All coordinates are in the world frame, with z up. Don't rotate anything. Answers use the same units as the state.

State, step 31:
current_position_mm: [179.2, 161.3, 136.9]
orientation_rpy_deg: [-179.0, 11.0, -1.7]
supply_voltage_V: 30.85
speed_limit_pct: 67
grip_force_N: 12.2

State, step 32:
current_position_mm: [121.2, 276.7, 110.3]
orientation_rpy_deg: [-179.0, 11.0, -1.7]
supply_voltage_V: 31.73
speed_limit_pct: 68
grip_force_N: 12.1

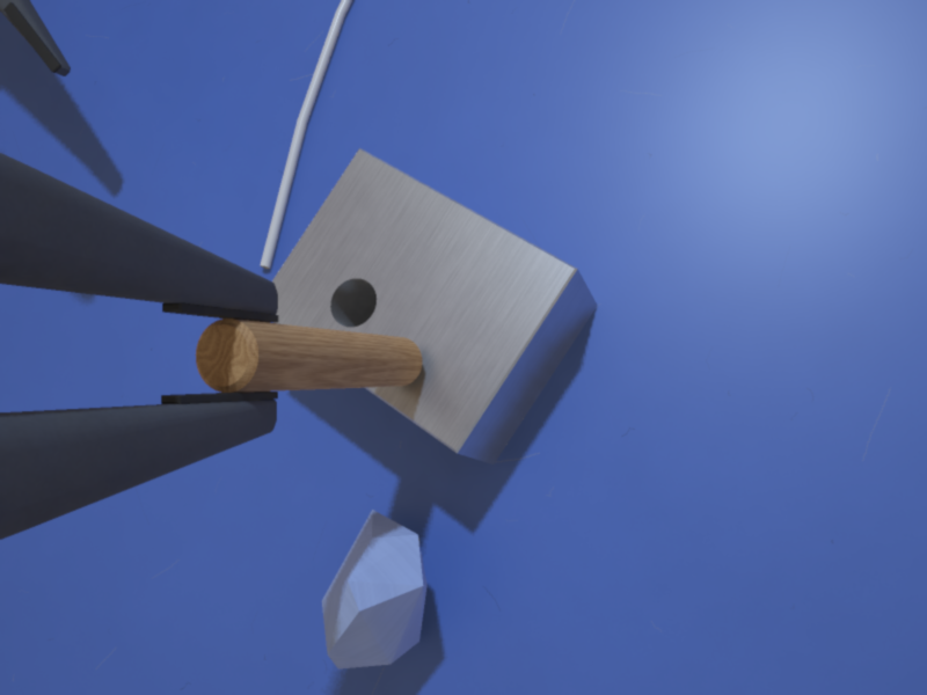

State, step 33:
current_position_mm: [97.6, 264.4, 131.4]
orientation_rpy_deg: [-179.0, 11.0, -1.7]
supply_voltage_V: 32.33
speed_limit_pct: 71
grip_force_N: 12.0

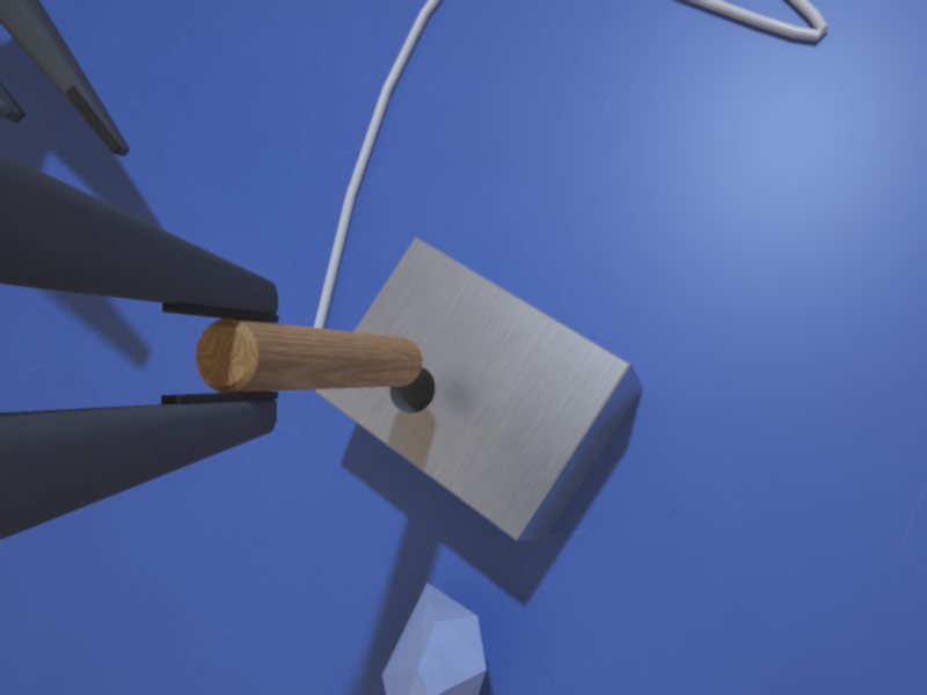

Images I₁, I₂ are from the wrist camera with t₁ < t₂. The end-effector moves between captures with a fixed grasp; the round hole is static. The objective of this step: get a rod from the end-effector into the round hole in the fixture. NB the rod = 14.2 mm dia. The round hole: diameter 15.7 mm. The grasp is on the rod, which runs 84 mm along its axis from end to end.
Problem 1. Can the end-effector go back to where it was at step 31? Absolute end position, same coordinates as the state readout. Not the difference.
[179.2, 161.3, 136.9]
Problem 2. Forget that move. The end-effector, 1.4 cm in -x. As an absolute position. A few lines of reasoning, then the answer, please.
Now at [97.6, 264.4, 131.4]
Move by [-14.0, 0.0, 0.0]
x: 97.6 - 14.0 = 83.6
y: 264.4 + 0.0 = 264.4
z: 131.4 + 0.0 = 131.4
Answer: [83.6, 264.4, 131.4]
